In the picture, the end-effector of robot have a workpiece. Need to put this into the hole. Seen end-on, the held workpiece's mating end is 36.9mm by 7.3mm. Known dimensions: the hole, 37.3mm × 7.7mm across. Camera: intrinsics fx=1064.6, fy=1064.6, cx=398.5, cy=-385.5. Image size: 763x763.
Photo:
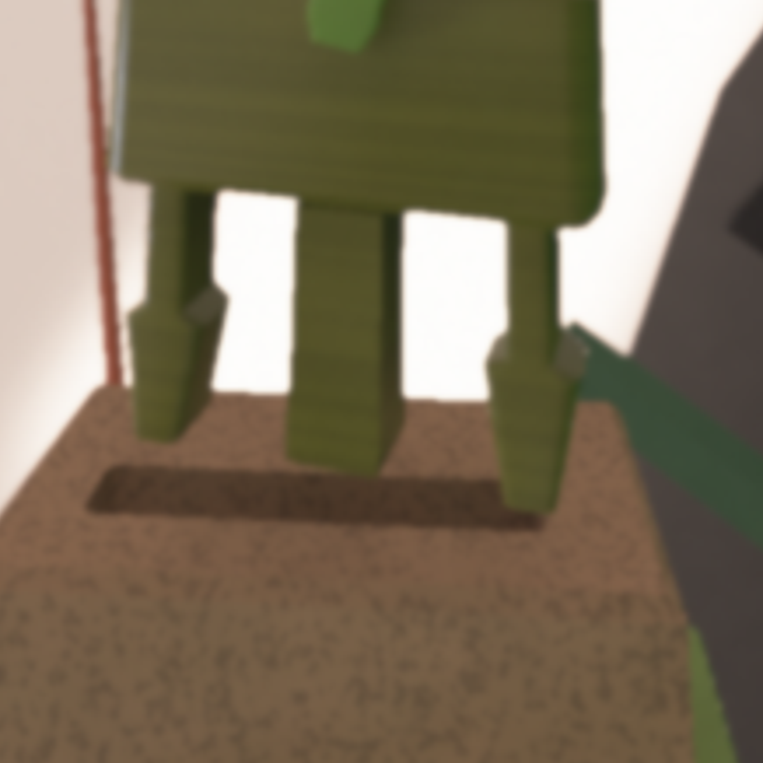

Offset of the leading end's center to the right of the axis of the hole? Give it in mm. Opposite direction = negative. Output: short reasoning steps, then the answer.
Leading end at (346, 448), hole at (316, 496)
Gap along the axis ≈ 6.8 mm
Pushed straight in, it lands at (344, 554)
Its miss has a component of 28.9 px to the right
Scale that way ≈ 12.62 px/mm
Offset = 28.9 / 12.62 = 2.3 mm
So: 2.3
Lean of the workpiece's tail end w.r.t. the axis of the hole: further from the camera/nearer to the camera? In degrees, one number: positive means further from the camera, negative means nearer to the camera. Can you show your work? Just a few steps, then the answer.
If it were straight, the workpiece would be seen about 67° from end-on
It's seen about 64° from end-on
Its tail end leans 67 - 64 = 3° nearer to the camera, so its leading end points further from the camera
So: -3
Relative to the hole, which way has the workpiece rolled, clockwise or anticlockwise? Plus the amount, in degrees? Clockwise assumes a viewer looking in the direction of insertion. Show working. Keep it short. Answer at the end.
Across its leading end, its midline runs from (153, 414) to (561, 486)
Matched to the hole, that would run from (135, 440) to (562, 457)
So it's rolled about 13° clockwise
So: Clockwise, 13°
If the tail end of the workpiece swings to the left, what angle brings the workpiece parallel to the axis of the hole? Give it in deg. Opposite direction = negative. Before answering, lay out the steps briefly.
Leading end at (346, 448)
20 mm back along its center line: (351, 168)
If it were straight, that would be at (352, 164)
The difference has a component of 1.2 px to the left
At about 12.23 px/mm, that's 1.2 / 12.23 = 0.1 mm
Its tail end leans asin(0.1 / 20) = 0° that way
So: 0
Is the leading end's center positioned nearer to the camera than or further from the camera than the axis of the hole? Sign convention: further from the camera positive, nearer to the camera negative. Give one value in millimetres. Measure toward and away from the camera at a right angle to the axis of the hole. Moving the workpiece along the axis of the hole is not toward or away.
-8.0
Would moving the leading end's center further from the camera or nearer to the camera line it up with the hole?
Further
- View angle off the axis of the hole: 65°
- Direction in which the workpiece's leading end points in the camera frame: [-0.01, 0.98, -0.21]
